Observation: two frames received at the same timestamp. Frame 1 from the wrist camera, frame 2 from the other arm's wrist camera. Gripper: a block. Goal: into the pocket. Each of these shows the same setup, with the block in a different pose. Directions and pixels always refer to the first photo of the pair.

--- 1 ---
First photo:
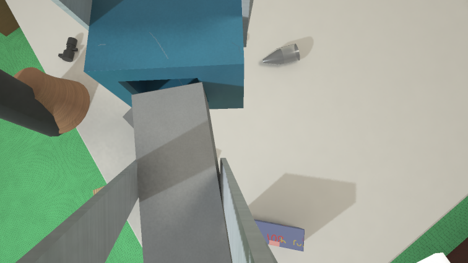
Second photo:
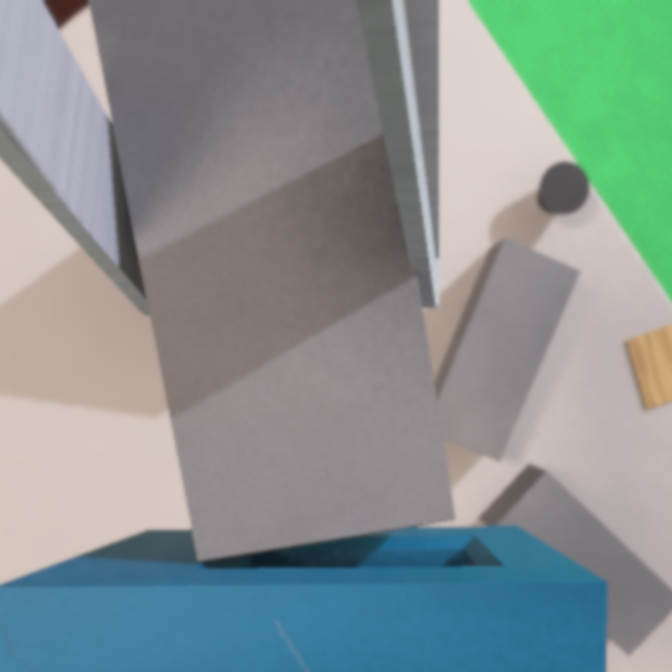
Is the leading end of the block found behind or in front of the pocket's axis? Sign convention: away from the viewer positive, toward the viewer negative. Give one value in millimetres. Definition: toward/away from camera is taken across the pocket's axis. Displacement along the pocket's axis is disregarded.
1
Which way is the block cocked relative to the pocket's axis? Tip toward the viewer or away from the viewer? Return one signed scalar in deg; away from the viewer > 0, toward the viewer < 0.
4.6
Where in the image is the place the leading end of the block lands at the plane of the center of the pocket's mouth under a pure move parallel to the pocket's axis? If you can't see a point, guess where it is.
[173, 93]

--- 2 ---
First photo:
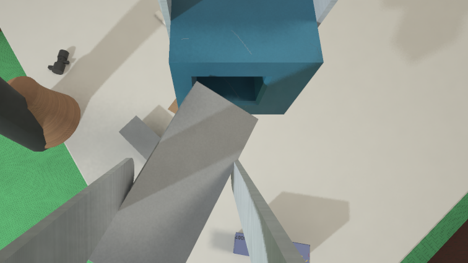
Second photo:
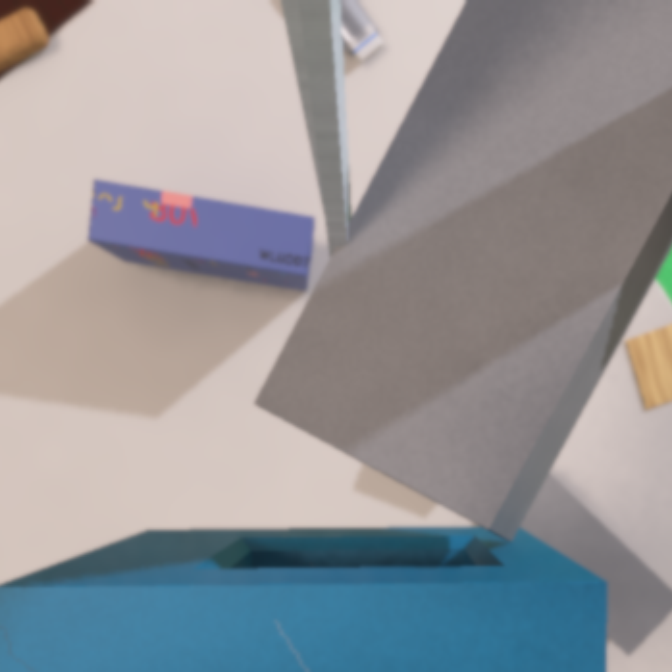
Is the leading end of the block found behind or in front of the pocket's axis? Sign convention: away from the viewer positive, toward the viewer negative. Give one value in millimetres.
-5
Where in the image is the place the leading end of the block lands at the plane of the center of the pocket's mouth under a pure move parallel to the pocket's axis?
[217, 89]

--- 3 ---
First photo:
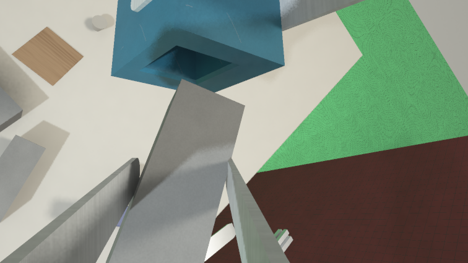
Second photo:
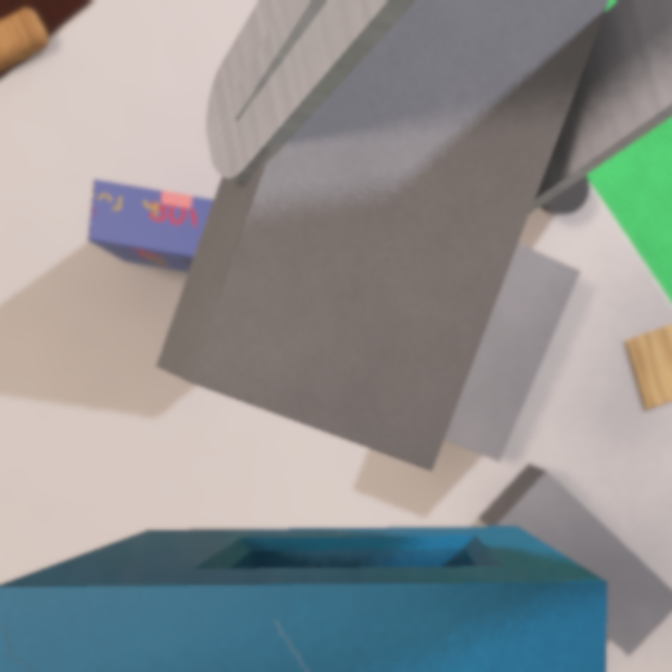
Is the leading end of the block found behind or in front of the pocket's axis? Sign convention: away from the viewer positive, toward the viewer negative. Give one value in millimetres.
4
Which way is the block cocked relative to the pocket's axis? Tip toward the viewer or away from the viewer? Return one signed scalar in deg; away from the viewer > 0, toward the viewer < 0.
12.6
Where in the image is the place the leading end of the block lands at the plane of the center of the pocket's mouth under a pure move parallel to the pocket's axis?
[204, 71]

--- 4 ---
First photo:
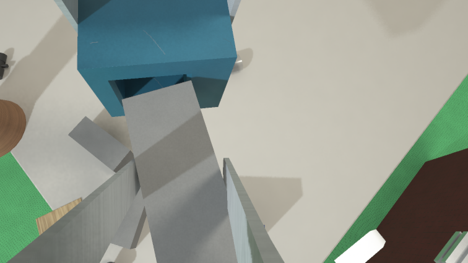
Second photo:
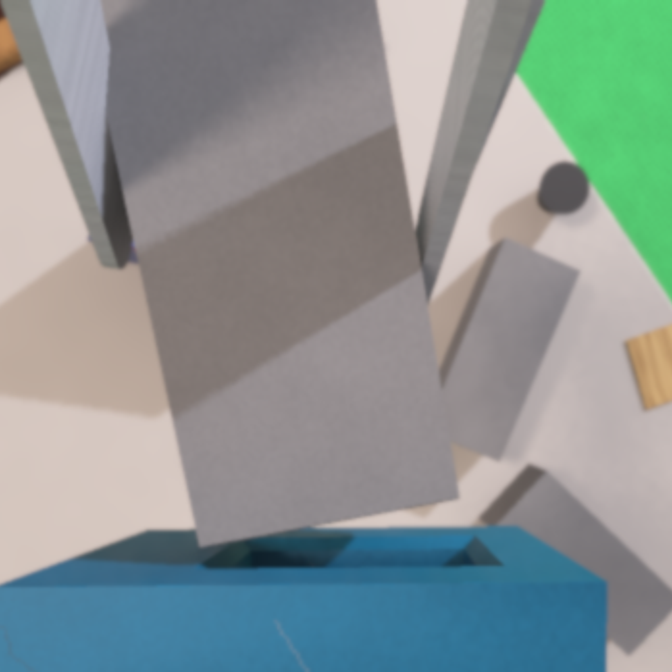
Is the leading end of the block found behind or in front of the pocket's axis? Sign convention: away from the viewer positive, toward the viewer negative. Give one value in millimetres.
0
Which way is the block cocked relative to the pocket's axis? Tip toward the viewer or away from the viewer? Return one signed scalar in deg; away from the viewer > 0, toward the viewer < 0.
4.9
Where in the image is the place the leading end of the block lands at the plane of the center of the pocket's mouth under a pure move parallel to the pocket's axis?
[160, 91]

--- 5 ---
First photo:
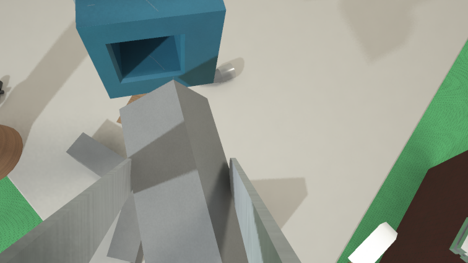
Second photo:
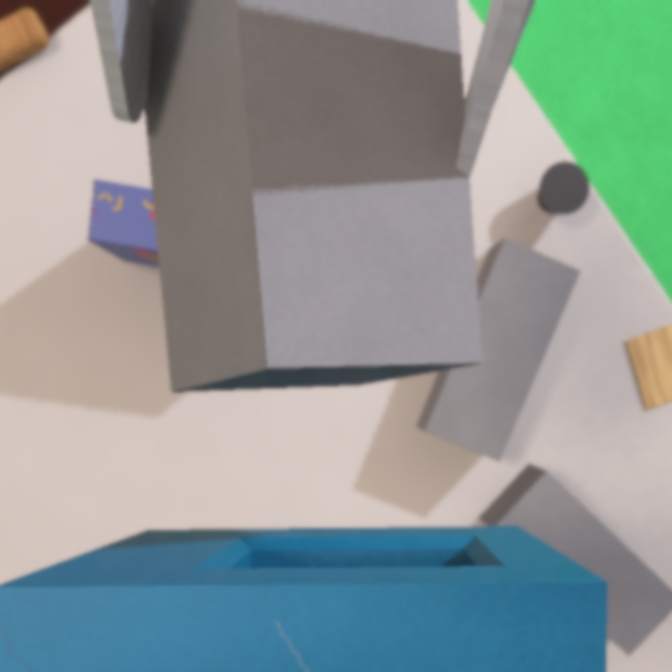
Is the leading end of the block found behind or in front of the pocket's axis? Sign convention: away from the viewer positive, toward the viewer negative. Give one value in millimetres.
4
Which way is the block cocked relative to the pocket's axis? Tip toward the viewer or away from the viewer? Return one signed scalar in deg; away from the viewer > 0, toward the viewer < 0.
-0.1
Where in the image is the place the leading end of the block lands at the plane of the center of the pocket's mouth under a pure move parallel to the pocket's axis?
[158, 63]

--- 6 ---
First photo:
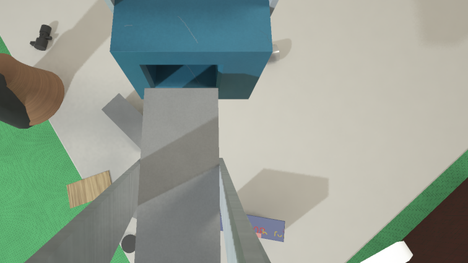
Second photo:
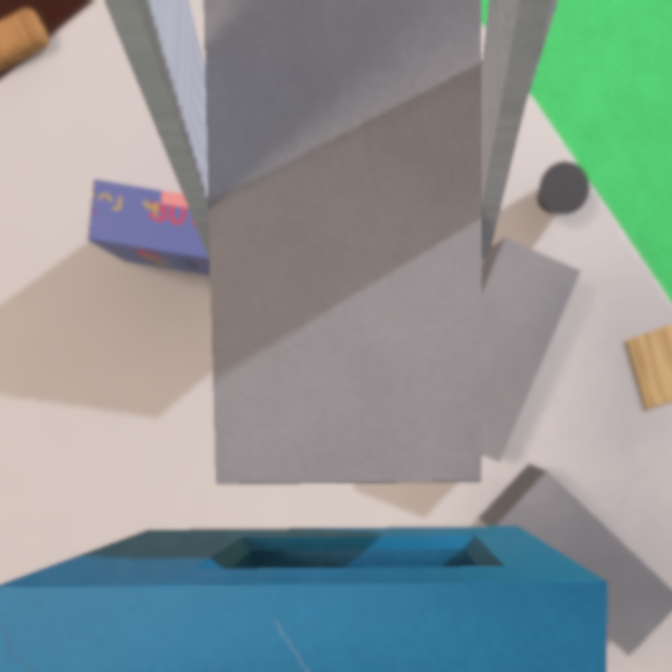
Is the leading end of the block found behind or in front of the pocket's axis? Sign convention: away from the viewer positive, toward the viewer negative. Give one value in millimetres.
0
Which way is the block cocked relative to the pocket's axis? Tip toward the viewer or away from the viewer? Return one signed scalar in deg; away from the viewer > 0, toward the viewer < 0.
0.0
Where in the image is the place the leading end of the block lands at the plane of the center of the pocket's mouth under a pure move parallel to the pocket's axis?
[183, 79]
